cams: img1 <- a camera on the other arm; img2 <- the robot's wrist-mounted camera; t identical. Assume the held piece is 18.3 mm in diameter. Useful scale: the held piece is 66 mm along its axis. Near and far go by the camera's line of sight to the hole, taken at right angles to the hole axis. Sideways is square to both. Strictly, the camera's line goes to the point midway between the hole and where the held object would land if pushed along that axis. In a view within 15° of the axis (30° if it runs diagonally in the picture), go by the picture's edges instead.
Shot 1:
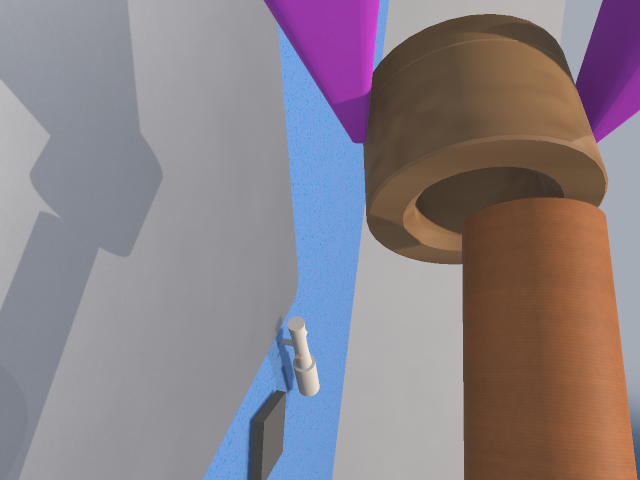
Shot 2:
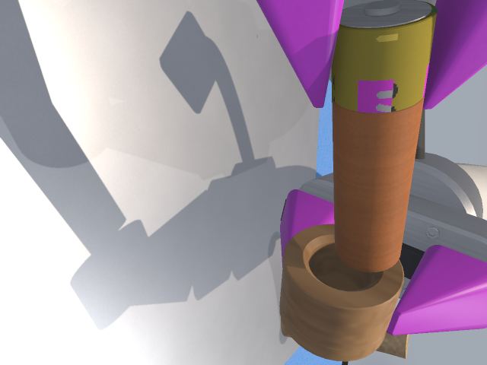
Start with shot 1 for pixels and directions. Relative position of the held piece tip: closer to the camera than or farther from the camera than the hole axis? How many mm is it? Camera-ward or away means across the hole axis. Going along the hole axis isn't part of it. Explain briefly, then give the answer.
Shot 1: tip at x=530, y=223, hole at x=480, y=214
Shot 2: tip at x=366, y=247, hole at x=342, y=260
Let g be the gap along the axis, d the offset away from shot 1's camera, and s the offset to the right in shot 1
s ≈ 6.4 mm
In shot 1 it looks 2.4 mm out along the axis: 0.86 g + 0.51 d - 0.03 s = 2.4
In shot 2 it looks 5.3 mm out along the axis: 0.73 g - 0.68 d + 0.1 s = 5.3
Solving: g = 4.3 mm, d = -2.2 mm
So: 2.2 mm closer
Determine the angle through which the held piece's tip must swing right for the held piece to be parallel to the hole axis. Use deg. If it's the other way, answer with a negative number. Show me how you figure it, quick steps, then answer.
Tip at x=530, y=223
30 mm back along its center line: x=544, y=457
If it were straight, that would be at x=587, y=458
The difference has a component of 42.0 px left
At about 9.67 px/mm, that's 42.0 / 9.67 = 4.3 mm
Its rear end leans asin(4.3 / 30) = 8° that way, so its tip points right
So: -8
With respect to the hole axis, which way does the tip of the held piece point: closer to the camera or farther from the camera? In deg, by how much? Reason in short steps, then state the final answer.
If it were straight, the held piece would be seen about 61° from end-on
It's seen about 68° from end-on
Its rear end leans 68 - 61 = 7° farther from the camera, so its tip points closer to the camera
So: 7° closer
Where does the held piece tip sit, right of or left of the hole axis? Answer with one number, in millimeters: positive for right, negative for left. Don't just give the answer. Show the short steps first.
Tip at x=530, y=223, hole at x=480, y=214
Gap along the axis ≈ 4.4 mm
Pushed straight in, it lands at x=523, y=197
Its miss has a component of 46.2 px right
Scale that way ≈ 7.21 px/mm
Offset = 46.2 / 7.21 = 6.4 mm
So: 6.4
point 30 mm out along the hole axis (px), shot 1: x=518, y=422
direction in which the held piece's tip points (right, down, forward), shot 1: [0.09, -0.94, 0.33]
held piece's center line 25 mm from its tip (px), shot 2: x=371, y=181
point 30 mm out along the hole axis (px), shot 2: x=360, y=174
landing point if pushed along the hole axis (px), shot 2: x=364, y=258
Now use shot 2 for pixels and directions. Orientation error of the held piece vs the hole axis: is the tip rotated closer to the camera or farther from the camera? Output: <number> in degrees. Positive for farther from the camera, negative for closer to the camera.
9
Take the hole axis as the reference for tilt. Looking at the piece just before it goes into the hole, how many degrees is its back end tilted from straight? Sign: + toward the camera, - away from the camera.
+9°
